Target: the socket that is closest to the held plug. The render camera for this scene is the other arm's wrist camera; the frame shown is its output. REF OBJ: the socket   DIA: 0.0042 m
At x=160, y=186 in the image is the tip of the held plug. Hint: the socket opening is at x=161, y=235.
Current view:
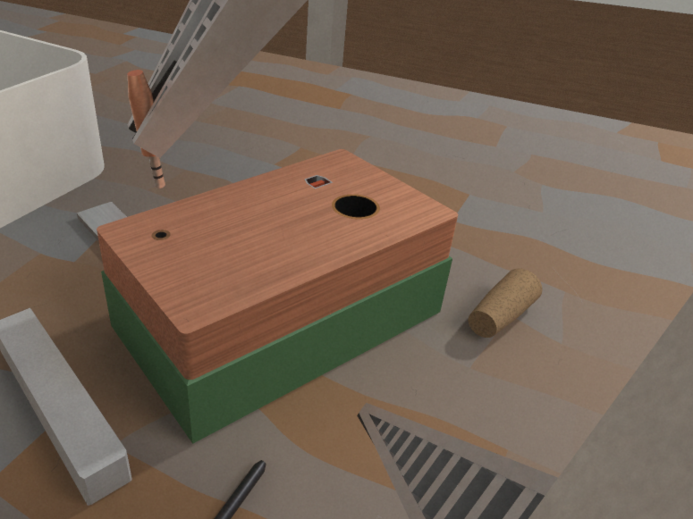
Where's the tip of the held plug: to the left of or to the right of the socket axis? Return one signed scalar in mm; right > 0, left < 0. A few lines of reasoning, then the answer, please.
Tip at x=160, y=186, socket at x=161, y=235
Gap along the axis ≈ 19.2 mm
Pushed straight in, it lands at x=165, y=231
Its miss has a component of 4.6 px right
Scale that way ≈ 2.75 px/mm
Offset = 4.6 / 2.75 = 1.7 mm
Answer: +1.7
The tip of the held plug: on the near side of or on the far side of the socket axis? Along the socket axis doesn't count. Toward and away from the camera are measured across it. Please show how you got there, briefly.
Tip at x=160, y=186, socket at x=161, y=235
Gap along the axis ≈ 19.2 mm
Pushed straight in, it lands at x=165, y=231
Its miss has a component of 2.7 px to the far side
Scale that way ≈ 1.5 px/mm
Offset = 2.7 / 1.5 = 1.8 mm
Answer: Far side
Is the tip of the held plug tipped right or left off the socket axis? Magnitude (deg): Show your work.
Tip at x=160, y=186
30 mm back along its center line: x=142, y=107
If it were straight, that would be at x=152, y=105
The difference has a component of 9.5 px left
At about 3.15 px/mm, that's 9.5 / 3.15 = 3.0 mm
Its tail end leans asin(3.0 / 30) = 6° that way, so its tip points right
Answer: Right, 6 degrees
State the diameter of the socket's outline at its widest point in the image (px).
12 px
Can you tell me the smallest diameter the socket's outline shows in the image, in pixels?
6 px
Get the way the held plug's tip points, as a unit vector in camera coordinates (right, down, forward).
[0.09, 0.78, 0.61]
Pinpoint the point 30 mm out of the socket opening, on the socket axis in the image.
x=153, y=161
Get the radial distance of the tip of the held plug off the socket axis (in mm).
2.5 mm
